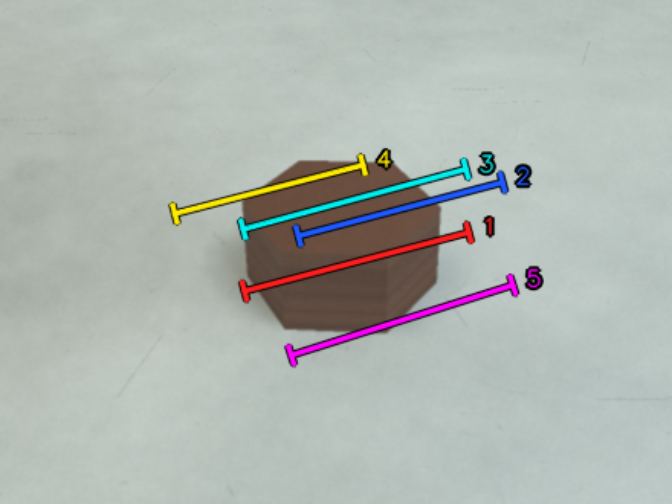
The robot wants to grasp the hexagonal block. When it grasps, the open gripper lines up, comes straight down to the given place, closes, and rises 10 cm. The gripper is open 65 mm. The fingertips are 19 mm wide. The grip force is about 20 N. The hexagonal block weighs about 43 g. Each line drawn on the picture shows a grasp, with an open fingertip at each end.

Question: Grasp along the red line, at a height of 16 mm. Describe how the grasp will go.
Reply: It's held firmly, and lifts cleanly.
